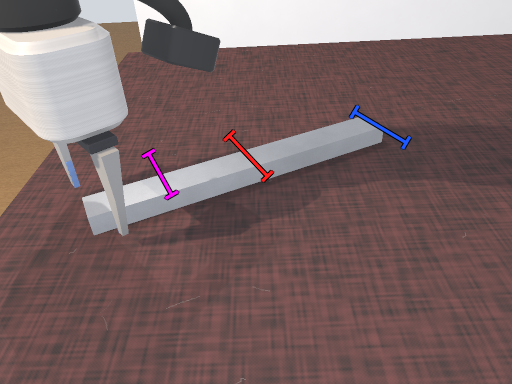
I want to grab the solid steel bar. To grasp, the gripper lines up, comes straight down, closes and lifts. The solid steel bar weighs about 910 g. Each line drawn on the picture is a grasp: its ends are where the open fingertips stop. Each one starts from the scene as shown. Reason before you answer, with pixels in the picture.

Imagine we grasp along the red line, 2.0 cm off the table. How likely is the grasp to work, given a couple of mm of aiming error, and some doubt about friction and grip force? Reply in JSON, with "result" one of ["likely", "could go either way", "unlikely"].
Open fingertips: (229, 135) and (267, 176)
Way in: clear.
Between the pads: nothing. They close 0.4 cm short of it.
Answer: {"result": "unlikely"}

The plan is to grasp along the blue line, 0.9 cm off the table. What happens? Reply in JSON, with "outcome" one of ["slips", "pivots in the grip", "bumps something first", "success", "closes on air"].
Open fingertips: (354, 111) and (406, 142)
Way in: clear.
Between the pads: nothing. They close 0.3 cm to the side of it.
Answer: {"outcome": "closes on air"}
